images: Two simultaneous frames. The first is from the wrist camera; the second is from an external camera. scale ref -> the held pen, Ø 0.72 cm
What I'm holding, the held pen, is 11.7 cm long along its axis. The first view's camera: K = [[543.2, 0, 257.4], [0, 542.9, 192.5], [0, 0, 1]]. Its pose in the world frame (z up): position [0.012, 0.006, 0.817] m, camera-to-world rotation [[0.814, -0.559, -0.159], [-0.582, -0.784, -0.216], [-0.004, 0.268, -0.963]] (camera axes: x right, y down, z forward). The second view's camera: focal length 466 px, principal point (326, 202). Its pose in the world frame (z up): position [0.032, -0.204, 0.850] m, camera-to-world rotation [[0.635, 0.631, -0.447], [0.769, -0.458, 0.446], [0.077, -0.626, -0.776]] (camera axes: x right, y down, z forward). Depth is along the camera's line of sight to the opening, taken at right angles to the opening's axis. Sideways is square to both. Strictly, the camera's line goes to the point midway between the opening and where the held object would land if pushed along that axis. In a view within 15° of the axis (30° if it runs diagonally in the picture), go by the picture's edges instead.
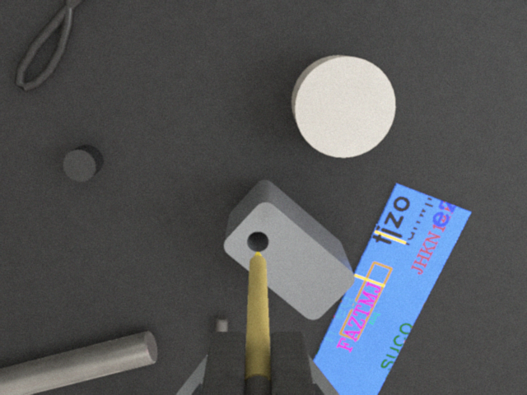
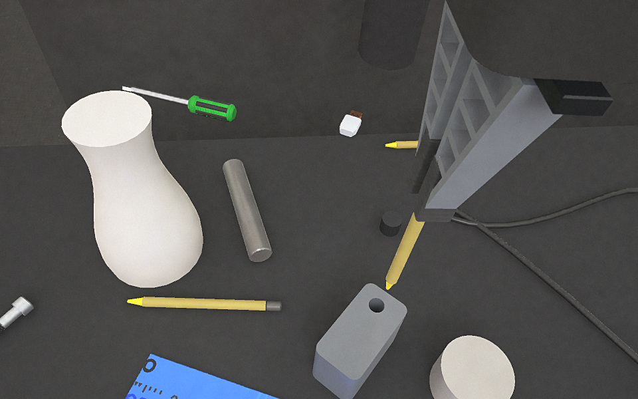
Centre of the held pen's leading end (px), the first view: (257, 251)
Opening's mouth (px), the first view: (257, 241)
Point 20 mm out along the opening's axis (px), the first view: (257, 257)
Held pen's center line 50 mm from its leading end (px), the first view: (257, 297)
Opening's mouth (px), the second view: (376, 305)
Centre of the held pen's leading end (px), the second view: (386, 290)
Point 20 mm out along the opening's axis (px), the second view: (381, 291)
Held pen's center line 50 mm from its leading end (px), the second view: (405, 248)
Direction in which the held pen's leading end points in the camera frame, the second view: [-0.11, 0.62, 0.77]
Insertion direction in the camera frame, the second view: [-0.08, 0.63, 0.78]
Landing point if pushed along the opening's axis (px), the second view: (381, 305)
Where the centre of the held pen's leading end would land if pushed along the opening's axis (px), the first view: (258, 236)
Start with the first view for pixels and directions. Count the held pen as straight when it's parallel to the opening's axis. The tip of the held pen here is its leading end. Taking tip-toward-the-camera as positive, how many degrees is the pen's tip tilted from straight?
-2.1 degrees
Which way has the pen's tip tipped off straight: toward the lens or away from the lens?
Away from the lens, by 2.1°.
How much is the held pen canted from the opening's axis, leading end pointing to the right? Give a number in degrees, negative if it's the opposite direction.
-0.2
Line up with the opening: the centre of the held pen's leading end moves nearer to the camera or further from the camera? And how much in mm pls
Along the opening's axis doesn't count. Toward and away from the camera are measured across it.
Further, 3.0 mm
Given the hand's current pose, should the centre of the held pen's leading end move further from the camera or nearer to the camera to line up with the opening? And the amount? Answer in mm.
Further, 3.0 mm
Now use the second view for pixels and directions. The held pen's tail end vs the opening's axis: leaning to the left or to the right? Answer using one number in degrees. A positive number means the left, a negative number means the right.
-2.0
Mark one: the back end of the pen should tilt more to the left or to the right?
left
